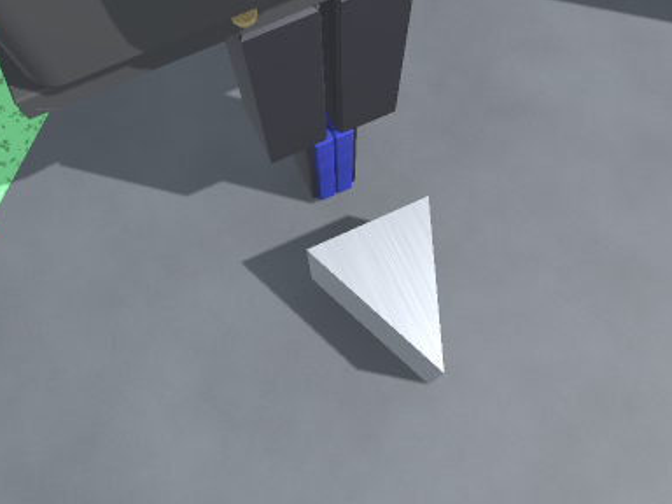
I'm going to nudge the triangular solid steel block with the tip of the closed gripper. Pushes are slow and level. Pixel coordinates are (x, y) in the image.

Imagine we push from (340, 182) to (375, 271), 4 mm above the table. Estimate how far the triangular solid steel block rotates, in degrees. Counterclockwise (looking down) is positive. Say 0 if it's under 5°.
0
